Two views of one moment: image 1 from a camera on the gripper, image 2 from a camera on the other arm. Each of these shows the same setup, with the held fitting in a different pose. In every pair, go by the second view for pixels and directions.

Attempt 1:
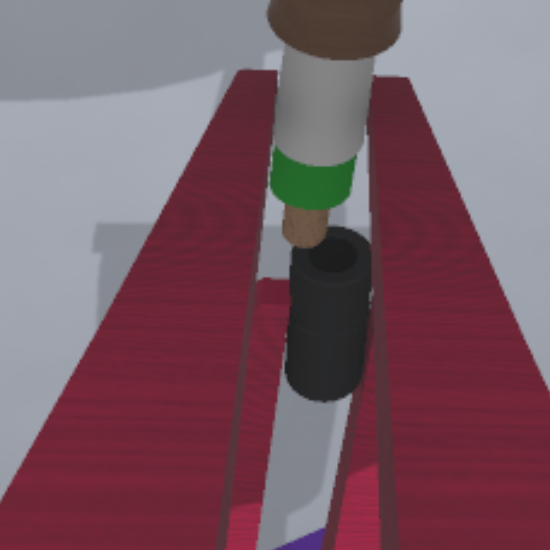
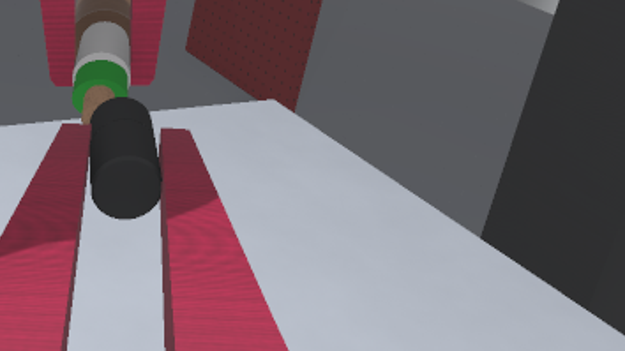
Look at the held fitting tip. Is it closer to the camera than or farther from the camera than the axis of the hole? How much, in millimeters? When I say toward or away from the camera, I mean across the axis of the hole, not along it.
0 mm
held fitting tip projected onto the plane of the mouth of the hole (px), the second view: (98, 127)

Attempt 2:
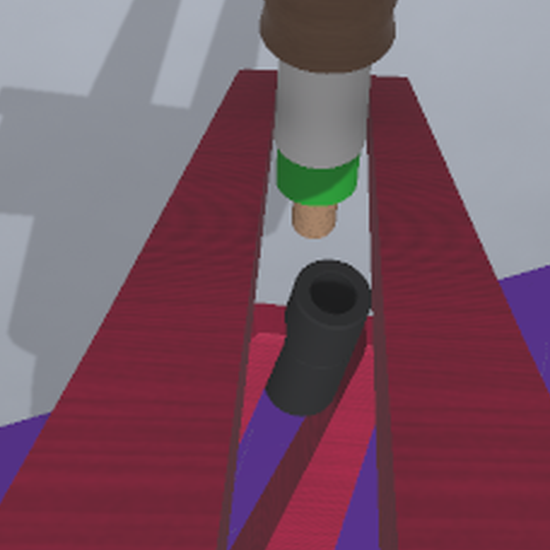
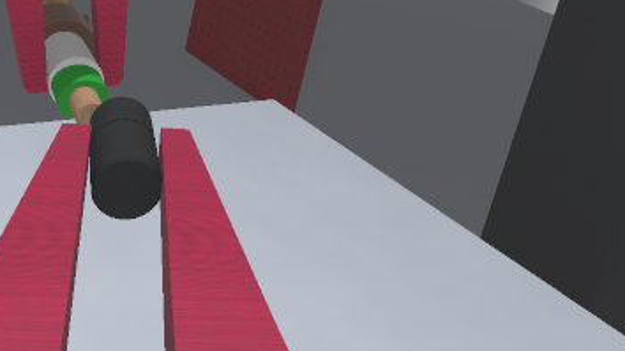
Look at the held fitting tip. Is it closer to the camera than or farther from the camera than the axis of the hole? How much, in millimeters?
farther, 3 mm
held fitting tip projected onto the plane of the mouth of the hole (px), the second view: (91, 141)

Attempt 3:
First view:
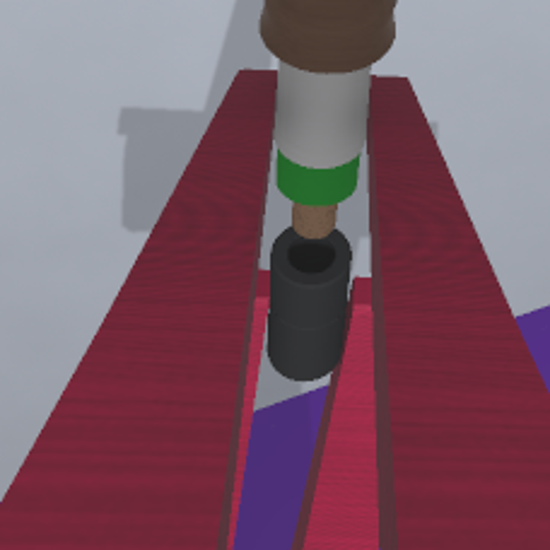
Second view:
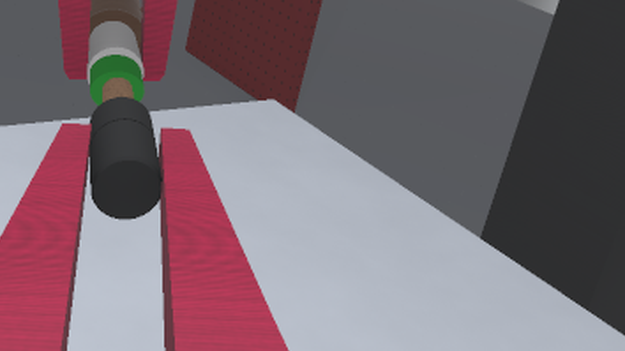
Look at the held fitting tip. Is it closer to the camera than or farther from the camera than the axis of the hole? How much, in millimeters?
0 mm
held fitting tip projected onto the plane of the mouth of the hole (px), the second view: (120, 124)
